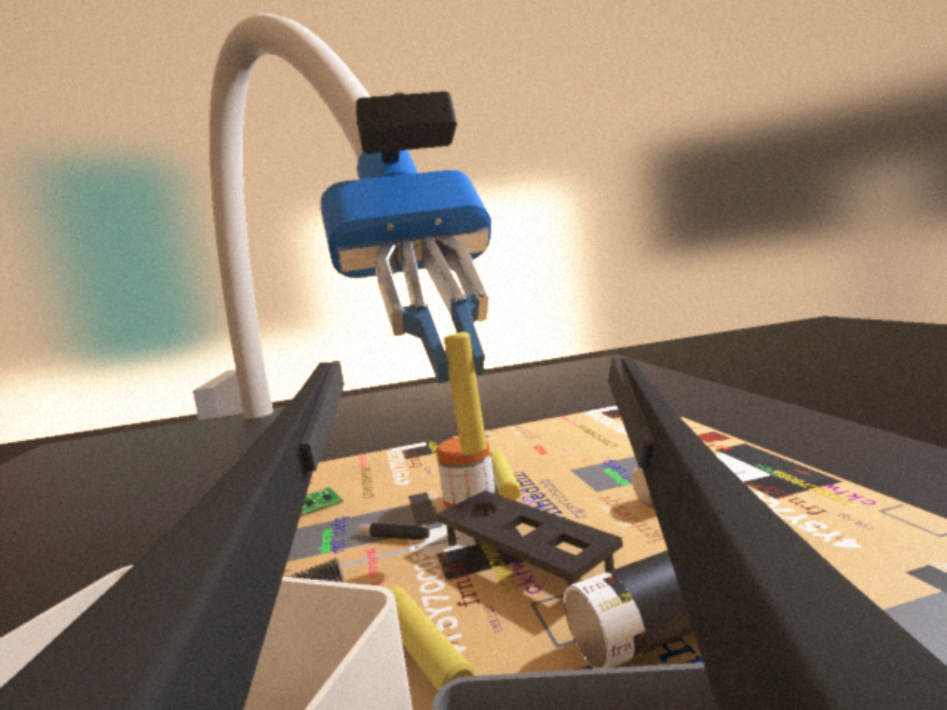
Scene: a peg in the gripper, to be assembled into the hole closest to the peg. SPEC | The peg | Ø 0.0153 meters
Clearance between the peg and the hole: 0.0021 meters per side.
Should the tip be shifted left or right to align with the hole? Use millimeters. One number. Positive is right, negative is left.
0

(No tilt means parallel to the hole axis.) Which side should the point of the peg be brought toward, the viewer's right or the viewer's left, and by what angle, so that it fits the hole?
The viewer's left, 2°

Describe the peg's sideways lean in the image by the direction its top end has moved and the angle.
Left, 2°

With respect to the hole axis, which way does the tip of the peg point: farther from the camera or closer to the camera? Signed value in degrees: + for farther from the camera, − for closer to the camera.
0
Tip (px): (474, 451)
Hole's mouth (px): (481, 509)
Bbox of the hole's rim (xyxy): [466, 502, 497, 517]
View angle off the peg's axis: 71°
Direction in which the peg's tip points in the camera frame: [0.15, 0.98, 0.16]
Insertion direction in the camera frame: [0.12, 0.98, 0.15]
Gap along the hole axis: 38 mm
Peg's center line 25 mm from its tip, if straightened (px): (469, 411)
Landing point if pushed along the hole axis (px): (481, 510)
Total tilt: 2°
